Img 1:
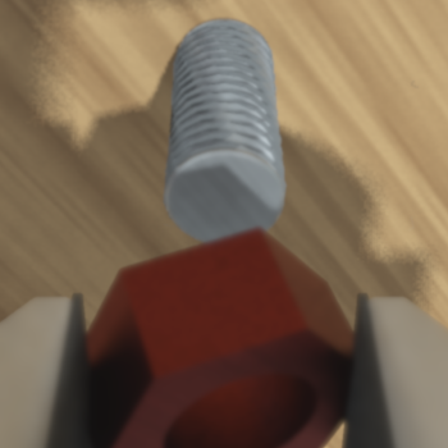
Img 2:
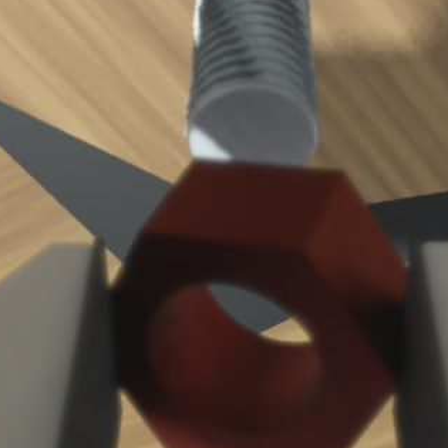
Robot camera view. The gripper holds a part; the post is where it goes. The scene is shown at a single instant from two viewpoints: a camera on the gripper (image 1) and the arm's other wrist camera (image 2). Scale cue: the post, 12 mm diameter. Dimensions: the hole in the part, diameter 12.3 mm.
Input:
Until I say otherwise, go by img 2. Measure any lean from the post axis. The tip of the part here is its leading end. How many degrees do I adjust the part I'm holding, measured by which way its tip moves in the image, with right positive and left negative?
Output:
-18.1°

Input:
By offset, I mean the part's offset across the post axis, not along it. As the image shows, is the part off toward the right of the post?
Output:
Yes

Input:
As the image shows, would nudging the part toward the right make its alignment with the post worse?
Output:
Yes

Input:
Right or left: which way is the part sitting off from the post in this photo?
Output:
right

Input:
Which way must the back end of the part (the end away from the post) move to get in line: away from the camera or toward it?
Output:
Away from the camera

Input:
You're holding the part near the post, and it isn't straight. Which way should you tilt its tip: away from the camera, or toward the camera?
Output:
toward

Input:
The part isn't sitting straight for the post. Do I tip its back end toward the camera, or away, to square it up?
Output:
Away
